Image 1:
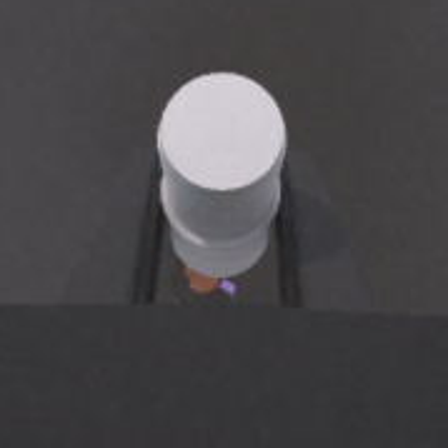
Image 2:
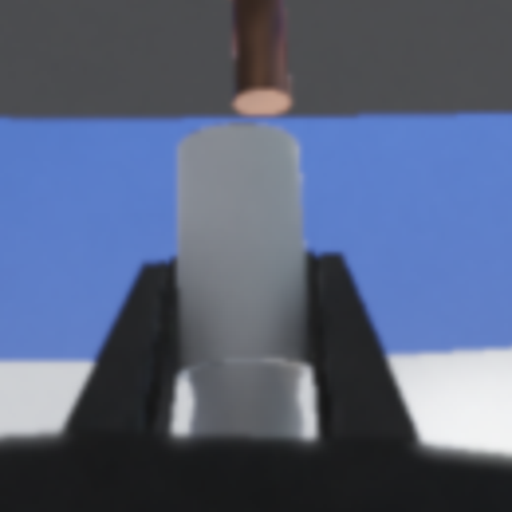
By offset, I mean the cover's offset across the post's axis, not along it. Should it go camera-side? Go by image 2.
No.
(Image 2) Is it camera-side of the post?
Yes.
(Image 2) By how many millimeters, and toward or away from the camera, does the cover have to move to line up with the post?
1.3 mm away from the camera.
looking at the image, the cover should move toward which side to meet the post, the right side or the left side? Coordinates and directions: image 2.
the right side
